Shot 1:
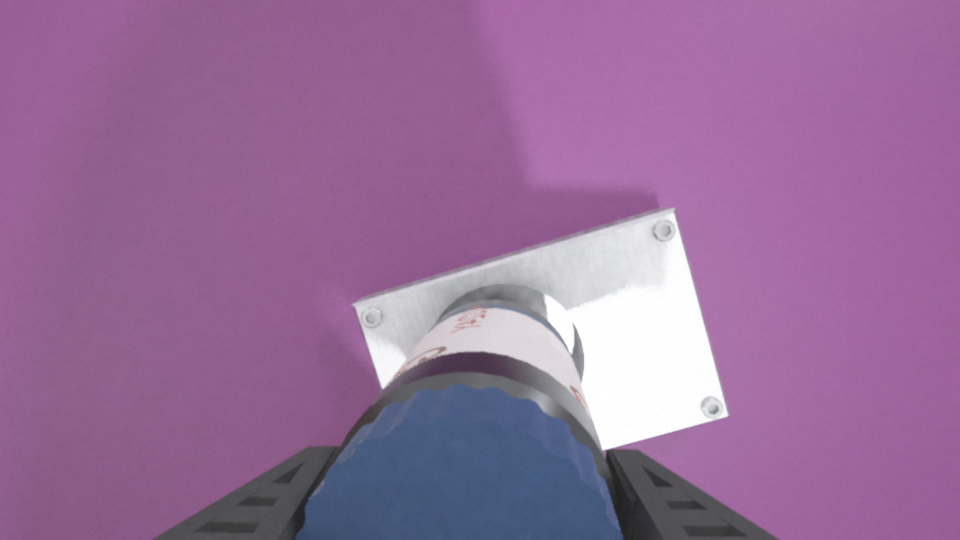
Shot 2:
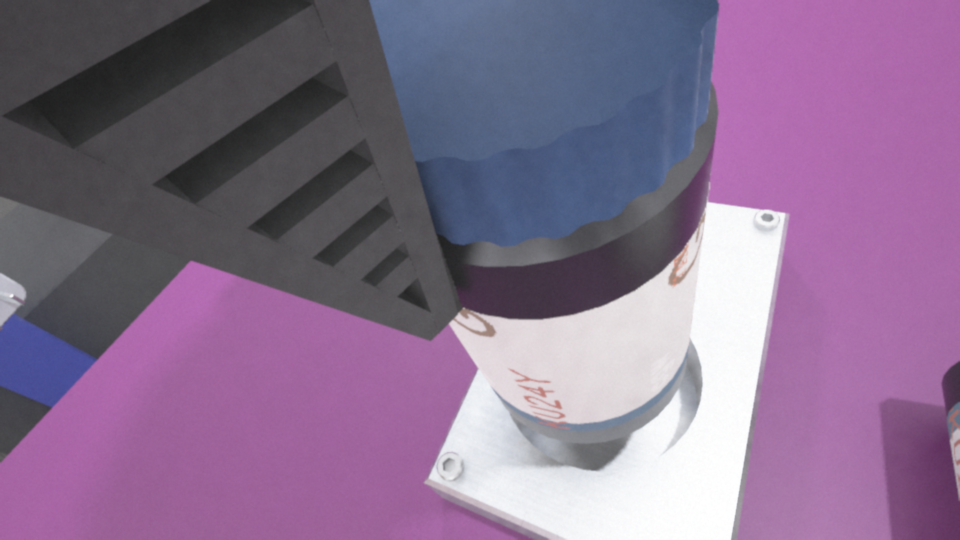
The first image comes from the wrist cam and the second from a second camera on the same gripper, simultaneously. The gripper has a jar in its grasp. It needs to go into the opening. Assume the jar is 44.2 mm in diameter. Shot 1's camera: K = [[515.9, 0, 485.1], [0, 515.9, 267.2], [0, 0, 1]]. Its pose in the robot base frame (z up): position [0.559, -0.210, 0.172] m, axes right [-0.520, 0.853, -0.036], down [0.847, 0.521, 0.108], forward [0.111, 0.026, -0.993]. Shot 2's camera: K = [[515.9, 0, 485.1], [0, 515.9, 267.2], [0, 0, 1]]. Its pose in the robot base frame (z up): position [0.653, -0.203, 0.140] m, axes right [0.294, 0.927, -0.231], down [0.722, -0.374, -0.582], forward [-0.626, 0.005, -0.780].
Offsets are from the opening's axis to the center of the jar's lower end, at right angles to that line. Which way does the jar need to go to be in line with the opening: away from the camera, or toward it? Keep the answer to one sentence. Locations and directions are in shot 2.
It needs to go away from the camera.
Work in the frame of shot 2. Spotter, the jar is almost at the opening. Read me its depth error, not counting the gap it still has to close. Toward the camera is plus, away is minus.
+1.6 mm
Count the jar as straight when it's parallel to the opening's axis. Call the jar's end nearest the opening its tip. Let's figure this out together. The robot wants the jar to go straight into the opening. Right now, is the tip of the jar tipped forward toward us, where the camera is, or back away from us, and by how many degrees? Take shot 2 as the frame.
Back away from us, 1.6 degrees.
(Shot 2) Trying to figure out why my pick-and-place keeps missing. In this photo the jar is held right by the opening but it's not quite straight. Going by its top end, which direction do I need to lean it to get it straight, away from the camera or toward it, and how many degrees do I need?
Away from the camera, 1.6°
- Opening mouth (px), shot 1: [504, 363]
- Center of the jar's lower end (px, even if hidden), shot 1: [494, 377]
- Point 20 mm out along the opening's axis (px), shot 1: [504, 384]
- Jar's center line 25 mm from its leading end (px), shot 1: [487, 411]
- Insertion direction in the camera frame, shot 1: [0.04, -0.11, 0.99]
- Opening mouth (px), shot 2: [597, 369]
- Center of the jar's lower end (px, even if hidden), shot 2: [582, 346]
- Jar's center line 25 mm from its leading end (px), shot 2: [568, 288]
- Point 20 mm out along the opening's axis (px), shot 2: [591, 331]
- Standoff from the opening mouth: 0.0164 m
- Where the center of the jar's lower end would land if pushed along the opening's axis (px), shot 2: [587, 376]
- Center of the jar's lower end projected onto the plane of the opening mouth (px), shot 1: [495, 360]
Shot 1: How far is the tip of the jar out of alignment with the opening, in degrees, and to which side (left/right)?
2.2 degrees, right
